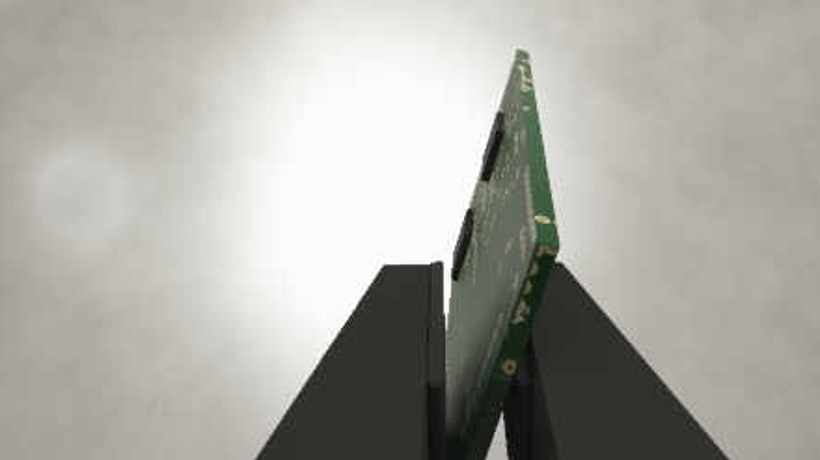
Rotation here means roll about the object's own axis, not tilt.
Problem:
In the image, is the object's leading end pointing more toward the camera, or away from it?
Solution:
Away

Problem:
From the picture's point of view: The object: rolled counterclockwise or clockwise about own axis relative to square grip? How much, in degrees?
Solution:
16° clockwise

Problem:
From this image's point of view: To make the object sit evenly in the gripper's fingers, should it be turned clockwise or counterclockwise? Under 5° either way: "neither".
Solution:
Counterclockwise

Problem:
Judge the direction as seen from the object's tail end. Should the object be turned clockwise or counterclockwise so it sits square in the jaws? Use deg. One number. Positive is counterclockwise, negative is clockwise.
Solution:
16
